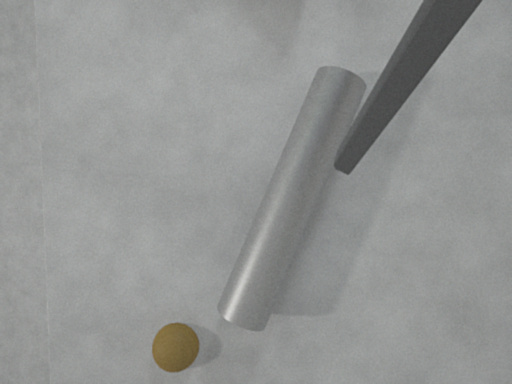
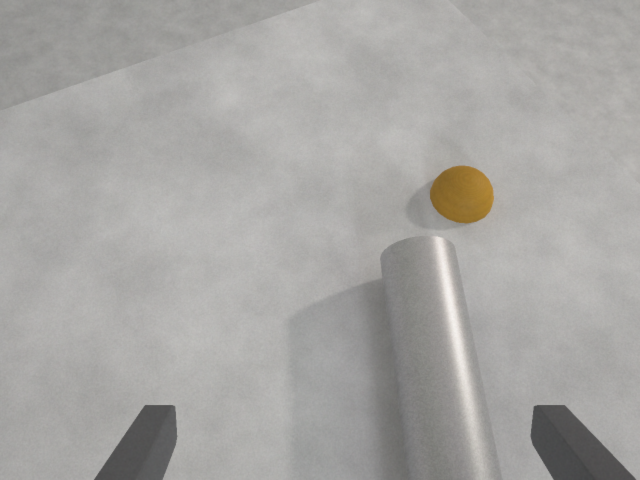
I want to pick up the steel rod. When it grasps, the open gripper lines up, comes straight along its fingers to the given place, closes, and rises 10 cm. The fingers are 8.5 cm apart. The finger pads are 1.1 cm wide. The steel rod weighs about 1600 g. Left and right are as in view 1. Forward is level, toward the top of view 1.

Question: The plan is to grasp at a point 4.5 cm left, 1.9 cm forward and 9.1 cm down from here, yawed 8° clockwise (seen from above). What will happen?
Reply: It slips out of the fingers as they lift.
